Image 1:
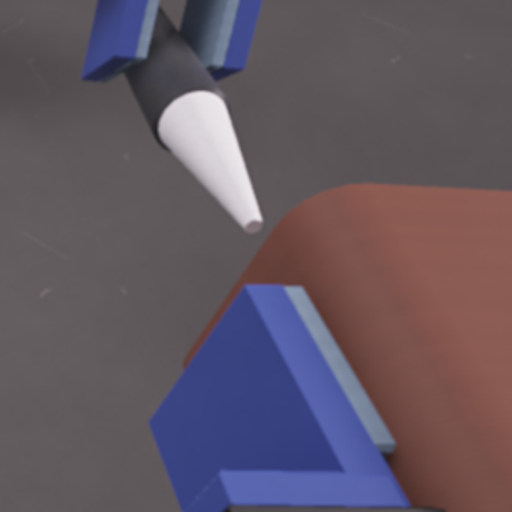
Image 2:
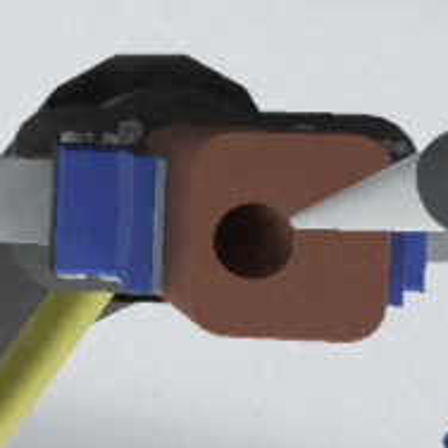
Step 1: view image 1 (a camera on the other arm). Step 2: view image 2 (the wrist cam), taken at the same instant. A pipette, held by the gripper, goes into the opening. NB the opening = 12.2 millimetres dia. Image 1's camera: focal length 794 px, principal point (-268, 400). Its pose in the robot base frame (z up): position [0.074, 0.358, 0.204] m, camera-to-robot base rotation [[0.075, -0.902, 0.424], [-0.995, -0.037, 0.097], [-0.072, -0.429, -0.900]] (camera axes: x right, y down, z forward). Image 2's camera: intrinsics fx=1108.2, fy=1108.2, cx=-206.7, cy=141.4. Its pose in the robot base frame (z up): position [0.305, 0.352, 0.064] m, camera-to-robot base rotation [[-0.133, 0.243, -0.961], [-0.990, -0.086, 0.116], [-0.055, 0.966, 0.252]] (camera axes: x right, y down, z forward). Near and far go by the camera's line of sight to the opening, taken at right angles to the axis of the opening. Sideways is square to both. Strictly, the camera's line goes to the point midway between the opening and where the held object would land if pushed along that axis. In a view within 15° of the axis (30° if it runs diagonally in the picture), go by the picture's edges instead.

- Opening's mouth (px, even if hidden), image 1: (314, 290)
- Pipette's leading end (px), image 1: (253, 226)
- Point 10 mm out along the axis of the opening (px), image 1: (286, 235)
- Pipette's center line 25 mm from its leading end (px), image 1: (210, 153)
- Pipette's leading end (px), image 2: (297, 221)
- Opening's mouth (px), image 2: (253, 241)
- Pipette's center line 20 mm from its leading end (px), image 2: (373, 204)
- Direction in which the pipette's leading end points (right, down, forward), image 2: [-0.02, 0.17, 0.98]
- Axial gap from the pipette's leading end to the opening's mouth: 1.78 cm
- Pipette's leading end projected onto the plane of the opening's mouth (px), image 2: (260, 210)
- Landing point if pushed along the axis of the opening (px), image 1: (298, 320)
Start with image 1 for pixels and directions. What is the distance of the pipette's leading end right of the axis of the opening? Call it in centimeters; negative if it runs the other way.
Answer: -0.27
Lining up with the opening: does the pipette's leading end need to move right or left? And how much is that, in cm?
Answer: 0.27 cm right
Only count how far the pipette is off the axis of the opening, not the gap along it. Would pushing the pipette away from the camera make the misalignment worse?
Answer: Yes
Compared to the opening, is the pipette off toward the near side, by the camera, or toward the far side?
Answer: Toward the far side, 4.3 mm.
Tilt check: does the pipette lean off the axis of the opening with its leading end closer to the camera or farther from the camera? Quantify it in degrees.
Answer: 13.7° closer
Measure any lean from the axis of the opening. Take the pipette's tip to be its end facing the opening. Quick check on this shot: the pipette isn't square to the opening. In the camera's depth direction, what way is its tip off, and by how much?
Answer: Toward the camera, 13.7°
